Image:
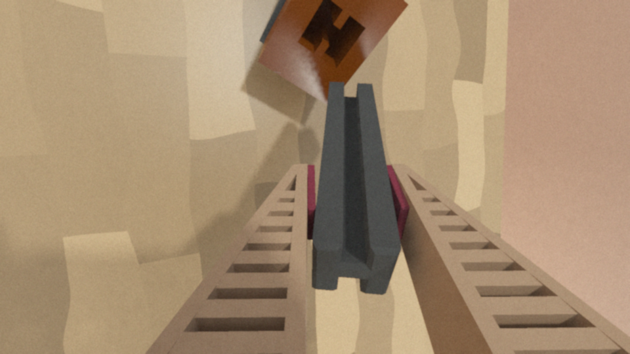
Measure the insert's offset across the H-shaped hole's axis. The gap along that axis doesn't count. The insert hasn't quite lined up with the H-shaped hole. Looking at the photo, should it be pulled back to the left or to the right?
It should be pulled back to the left.

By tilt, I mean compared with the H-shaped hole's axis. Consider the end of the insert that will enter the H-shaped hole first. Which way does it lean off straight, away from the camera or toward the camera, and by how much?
Away from the camera, 4°

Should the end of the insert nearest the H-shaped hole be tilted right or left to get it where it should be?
left

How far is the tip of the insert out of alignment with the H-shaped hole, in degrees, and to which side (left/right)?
5 degrees, right

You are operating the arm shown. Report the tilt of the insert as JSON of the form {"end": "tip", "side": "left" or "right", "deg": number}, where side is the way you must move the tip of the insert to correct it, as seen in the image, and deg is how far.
{"end": "tip", "side": "left", "deg": 5}

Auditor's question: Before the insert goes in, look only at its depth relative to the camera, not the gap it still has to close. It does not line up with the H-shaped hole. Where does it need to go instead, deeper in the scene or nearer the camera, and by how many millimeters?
Nearer the camera, 24.0 mm

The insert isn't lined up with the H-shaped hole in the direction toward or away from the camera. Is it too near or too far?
Too far

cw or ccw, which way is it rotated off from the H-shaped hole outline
ccw

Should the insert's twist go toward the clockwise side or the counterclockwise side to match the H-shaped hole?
clockwise

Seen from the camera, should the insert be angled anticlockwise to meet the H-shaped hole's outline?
No
